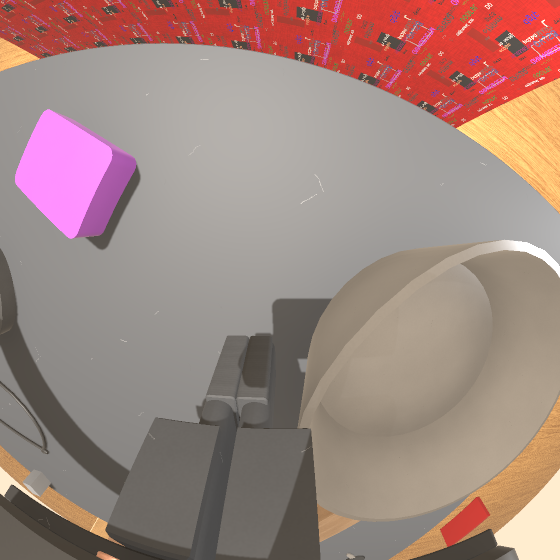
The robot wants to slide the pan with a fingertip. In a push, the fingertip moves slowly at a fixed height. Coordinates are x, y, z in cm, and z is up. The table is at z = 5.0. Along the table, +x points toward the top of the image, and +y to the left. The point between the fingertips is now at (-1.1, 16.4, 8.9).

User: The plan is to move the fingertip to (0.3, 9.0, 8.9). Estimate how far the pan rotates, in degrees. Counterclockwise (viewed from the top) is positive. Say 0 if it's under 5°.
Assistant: -20

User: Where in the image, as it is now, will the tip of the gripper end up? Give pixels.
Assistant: (418, 328)

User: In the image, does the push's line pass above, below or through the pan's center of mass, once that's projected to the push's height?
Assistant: Above it

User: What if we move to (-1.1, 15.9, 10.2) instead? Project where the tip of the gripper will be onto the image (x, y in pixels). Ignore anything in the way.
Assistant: (261, 377)

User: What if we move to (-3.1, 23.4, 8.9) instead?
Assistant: (123, 382)

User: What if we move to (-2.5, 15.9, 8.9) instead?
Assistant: (264, 388)
